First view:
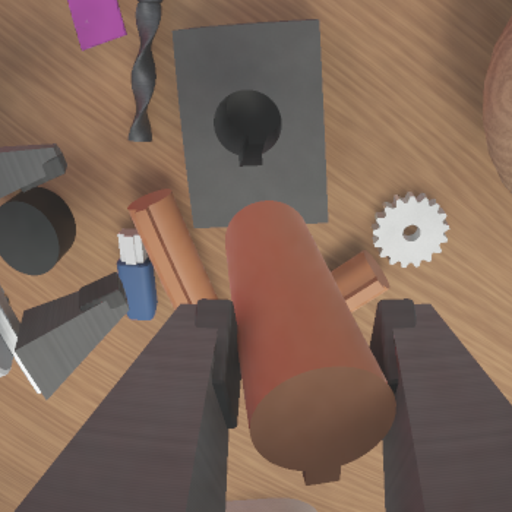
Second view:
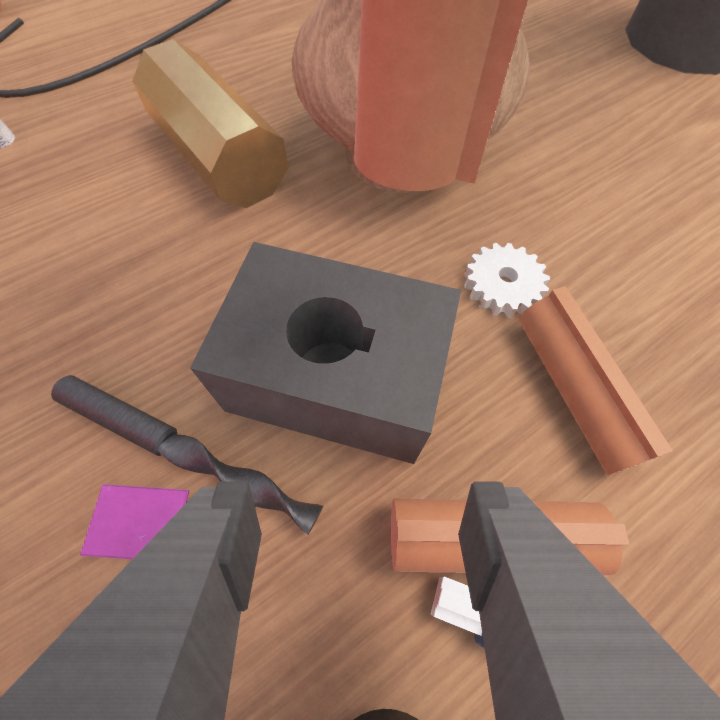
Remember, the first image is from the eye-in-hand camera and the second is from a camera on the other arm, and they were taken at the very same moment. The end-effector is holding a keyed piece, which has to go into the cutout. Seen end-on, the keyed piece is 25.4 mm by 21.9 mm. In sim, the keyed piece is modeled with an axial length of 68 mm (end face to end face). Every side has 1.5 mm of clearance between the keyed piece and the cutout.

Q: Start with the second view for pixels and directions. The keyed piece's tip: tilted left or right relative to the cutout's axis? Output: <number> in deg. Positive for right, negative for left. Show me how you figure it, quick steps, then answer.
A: Tip at (407, 160)
20 mm back along its center line: (424, 46)
If it were straight, that would be at (421, 56)
The difference has a component of 5.0 px right
At about 6.01 px/mm, that's 5.0 / 6.01 = 0.8 mm
Its back end leans asin(0.8 / 20) = 2° that way, so its tip points left
Final answer: -2

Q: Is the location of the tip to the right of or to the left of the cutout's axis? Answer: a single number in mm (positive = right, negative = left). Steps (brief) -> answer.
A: Tip at (407, 160), cutout at (324, 329)
Gap along the axis ≈ 60.3 mm
Pushed straight in, it lands at (386, 317)
Its miss has a component of 61.8 px right
Scale that way ≈ 3.05 px/mm
Offset = 61.8 / 3.05 = 20.3 mm
Final answer: +20.3

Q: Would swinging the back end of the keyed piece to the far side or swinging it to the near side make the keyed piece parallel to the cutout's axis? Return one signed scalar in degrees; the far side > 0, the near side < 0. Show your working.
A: If it were straight, the keyed piece would be seen about 51° from end-on
It's seen about 62° from end-on
Its back end leans 62 - 51 = 11° to the far side, so its tip points to the near side
Final answer: -11

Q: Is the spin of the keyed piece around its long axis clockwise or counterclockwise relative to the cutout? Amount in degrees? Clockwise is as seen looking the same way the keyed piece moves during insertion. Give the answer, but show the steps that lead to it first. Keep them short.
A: Across its tip, its midline runs from (348, 147) to (468, 174)
Matched to the cutout, that would run from (347, 149) to (468, 172)
So it's rolled about 3° clockwise
Final answer: 3° clockwise

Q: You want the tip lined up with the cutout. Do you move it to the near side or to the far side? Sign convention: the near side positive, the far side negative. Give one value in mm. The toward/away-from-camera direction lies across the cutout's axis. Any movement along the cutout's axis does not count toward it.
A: +4.9

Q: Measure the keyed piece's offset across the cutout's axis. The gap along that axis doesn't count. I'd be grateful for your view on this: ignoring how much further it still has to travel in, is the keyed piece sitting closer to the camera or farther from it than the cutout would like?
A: farther
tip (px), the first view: (267, 240)
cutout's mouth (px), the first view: (247, 123)
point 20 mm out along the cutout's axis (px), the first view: (240, 136)
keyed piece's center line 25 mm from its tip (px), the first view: (281, 286)
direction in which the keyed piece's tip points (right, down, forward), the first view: [-0.19, -0.26, 0.95]
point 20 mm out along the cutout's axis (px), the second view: (320, 293)
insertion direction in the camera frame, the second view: [-0.01, 0.44, 0.90]
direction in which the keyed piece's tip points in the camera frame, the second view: [-0.06, 0.60, 0.80]
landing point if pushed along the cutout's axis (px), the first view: (278, 170)

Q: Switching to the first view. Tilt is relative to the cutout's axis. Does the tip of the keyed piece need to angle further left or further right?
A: Further right

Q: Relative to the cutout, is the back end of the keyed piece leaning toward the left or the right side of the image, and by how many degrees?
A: Toward the right side, 10 degrees
